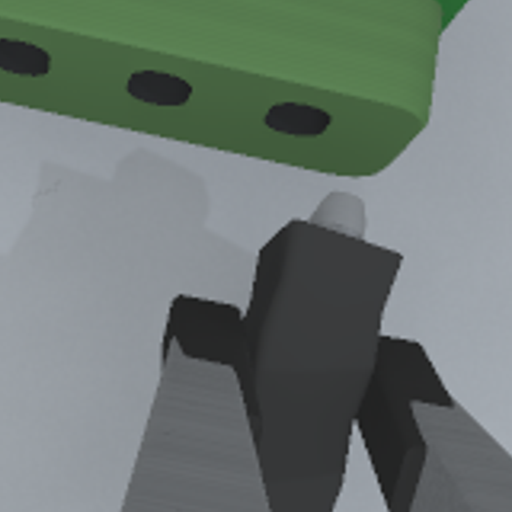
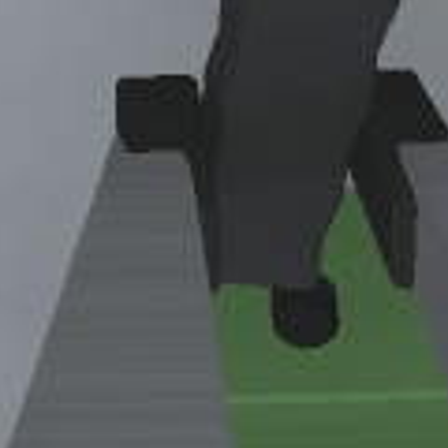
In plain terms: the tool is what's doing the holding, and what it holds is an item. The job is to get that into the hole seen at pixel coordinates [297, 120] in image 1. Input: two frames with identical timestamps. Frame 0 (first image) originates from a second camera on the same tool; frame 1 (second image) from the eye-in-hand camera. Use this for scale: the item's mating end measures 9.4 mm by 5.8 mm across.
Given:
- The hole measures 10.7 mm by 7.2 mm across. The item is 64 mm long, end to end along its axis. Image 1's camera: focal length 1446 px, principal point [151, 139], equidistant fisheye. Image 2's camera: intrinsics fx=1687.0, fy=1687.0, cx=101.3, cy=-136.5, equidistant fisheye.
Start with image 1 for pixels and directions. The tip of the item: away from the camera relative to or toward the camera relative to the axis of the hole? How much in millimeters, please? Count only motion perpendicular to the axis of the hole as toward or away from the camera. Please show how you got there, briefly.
Image 1: tip at [342, 201], hole at [297, 120]
Image 2: tip at [242, 255], hole at [304, 308]
Let g be the gap along the axis, d the offset away from image 1's camera, and s the offset to the right in image 1
s ≈ 6.6 mm
In image 1 it looks 8.3 mm out along the axis: 0.94 g + 0.35 d - 0.01 s = 8.3
In image 2 it looks 4.7 mm out along the axis: 0.59 g + 0.76 d - 0.27 s = 4.7
Solving: g = 8.1 mm, d = 2.3 mm
Answer: 2.3 mm away
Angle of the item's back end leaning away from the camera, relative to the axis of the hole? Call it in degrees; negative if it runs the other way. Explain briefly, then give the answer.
If it were straight, the item would be seen about 73° from end-on
It's seen about 71° from end-on
Its back end leans 73 - 71 = 2° toward the camera, so its tip points away from the camera
Answer: -2
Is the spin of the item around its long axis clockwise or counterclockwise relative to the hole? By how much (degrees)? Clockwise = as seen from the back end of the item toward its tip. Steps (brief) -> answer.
Across its tip, its midline runs from [326, 195] to [359, 207]
Matched to the hole, that would run from [325, 195] to [359, 207]
So it's rolled about 2° clockwise
Answer: 2° clockwise
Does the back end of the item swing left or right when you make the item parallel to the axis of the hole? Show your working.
Tip at [342, 201]
30 mm back along its center line: [273, 453]
If it were straight, that would be at [300, 460]
The difference has a component of 28.4 px left
At about 9.17 px/mm, that's 28.4 / 9.17 = 3.1 mm
Its back end leans asin(3.1 / 30) = 6° that way, so its tip points right
Answer: right
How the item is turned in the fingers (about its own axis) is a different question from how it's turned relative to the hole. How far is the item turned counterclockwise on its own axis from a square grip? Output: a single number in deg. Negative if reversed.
-4
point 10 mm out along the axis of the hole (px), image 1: [283, 202]
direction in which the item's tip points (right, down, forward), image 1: [0.29, -0.90, 0.33]
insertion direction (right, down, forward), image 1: [0.19, -0.93, 0.32]
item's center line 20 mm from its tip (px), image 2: [273, 128]
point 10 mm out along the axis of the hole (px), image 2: [311, 250]
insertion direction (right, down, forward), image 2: [0.02, 0.78, 0.63]
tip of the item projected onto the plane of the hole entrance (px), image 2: [238, 300]
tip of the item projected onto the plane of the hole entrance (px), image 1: [352, 135]
